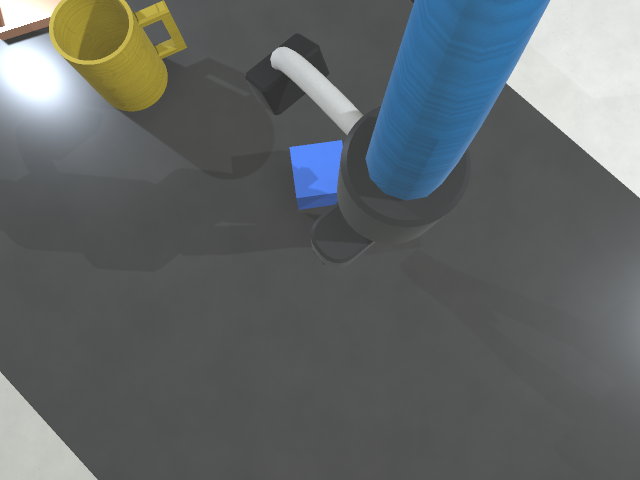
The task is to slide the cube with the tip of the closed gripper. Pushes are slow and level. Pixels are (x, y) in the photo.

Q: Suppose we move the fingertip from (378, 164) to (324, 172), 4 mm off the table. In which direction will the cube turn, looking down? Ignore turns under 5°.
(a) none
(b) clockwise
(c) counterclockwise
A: c
